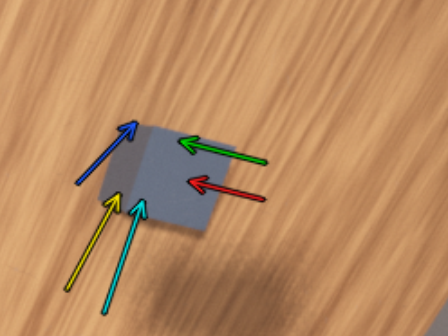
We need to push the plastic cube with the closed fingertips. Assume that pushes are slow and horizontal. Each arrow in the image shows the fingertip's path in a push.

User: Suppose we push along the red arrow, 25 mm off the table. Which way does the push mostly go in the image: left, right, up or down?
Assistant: left

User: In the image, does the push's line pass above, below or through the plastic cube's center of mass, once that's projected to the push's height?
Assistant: Through it

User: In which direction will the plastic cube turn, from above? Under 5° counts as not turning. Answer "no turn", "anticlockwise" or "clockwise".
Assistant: no turn
